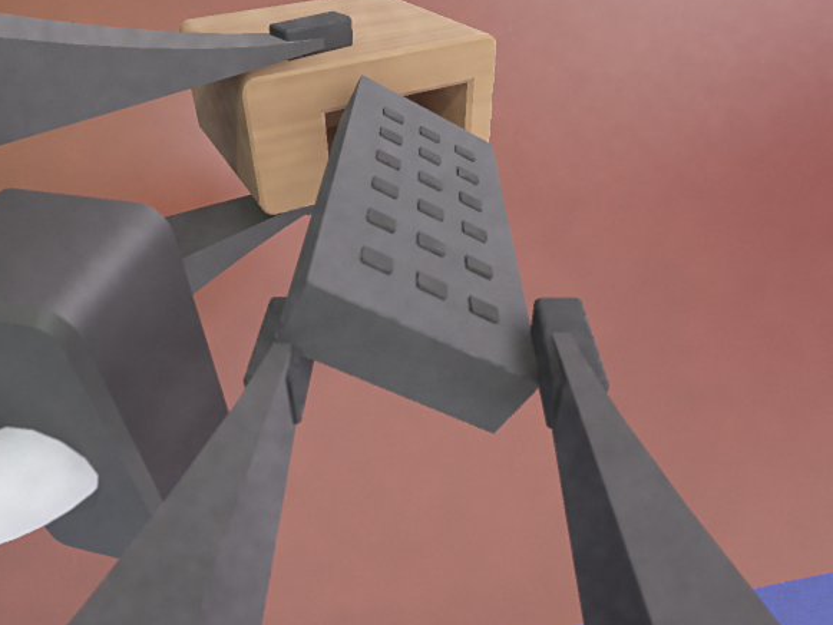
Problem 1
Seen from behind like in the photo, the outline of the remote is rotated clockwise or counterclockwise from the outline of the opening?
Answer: clockwise
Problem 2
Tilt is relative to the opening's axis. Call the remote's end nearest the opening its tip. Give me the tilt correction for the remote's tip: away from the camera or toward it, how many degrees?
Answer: Toward the camera, 25°
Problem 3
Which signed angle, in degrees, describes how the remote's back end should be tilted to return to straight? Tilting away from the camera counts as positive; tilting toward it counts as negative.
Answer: +25°
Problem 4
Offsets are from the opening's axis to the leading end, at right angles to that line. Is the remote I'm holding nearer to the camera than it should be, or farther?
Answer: It's nearer than it should be.
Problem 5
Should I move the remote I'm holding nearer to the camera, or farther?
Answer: I should move it farther.
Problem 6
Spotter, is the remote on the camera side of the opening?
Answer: Yes
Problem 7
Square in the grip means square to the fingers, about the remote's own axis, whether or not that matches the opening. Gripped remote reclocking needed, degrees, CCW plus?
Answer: +29°
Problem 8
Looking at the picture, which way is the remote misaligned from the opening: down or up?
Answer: Up
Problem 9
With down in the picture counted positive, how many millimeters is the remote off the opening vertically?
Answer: -2.2 mm
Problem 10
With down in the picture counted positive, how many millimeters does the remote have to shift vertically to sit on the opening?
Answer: 2.2 mm
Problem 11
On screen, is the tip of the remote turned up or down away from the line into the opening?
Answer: up
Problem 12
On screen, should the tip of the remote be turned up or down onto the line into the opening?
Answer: down
